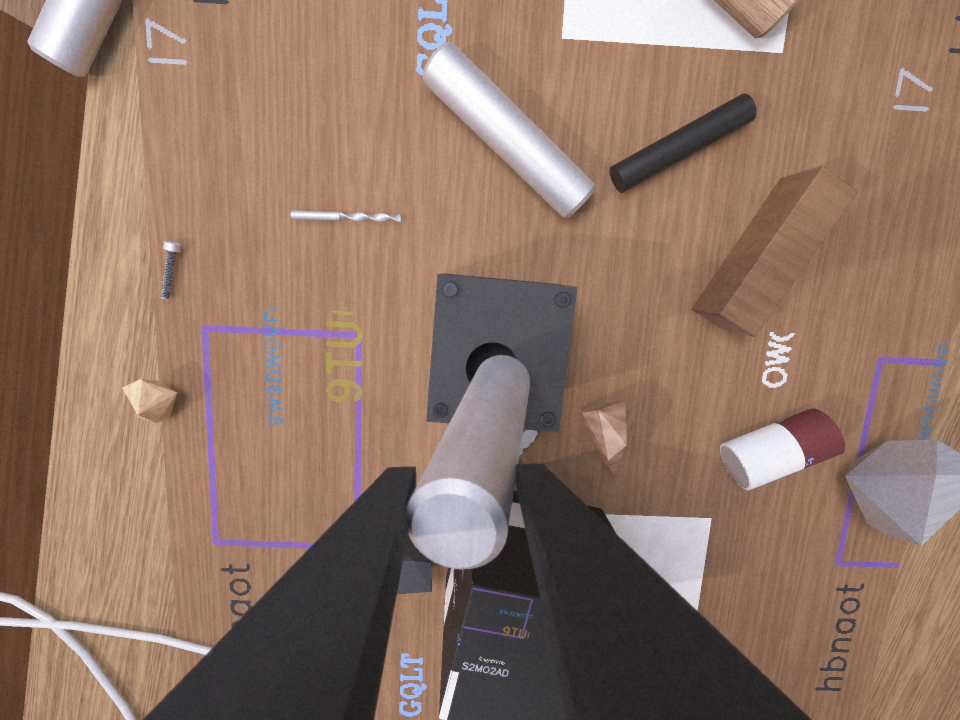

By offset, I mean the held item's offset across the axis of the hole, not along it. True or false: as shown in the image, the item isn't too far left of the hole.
True

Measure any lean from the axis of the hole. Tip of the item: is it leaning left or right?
Right.

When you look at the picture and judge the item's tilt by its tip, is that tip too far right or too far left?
The tip is too far right.

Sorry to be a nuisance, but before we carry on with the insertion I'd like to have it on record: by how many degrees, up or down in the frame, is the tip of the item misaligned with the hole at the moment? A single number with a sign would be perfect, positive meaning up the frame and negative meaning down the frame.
+6°

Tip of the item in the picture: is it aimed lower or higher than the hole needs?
higher

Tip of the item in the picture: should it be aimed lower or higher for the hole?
lower

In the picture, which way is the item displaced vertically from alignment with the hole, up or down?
Down

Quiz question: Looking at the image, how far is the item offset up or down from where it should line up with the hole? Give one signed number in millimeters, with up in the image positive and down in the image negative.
-1.7 mm
